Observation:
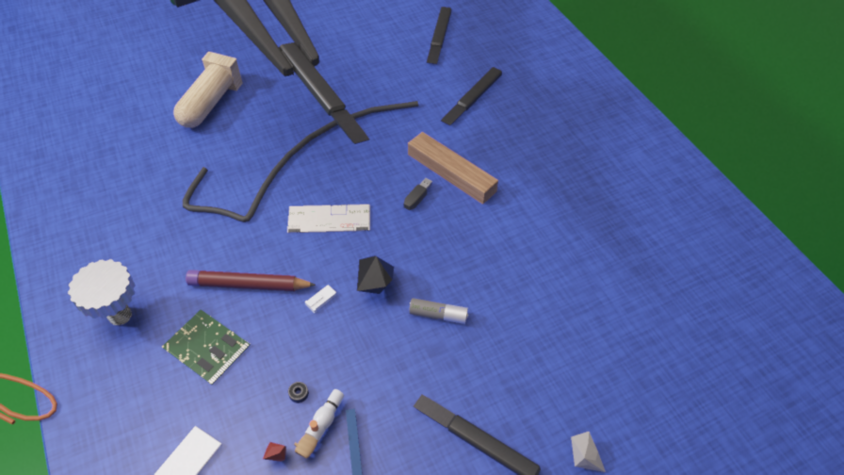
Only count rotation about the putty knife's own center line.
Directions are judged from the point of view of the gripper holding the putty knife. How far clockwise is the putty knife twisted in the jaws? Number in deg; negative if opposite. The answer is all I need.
-14

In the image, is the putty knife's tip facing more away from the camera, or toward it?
Toward

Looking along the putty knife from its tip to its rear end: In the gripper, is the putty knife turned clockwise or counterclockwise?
Clockwise
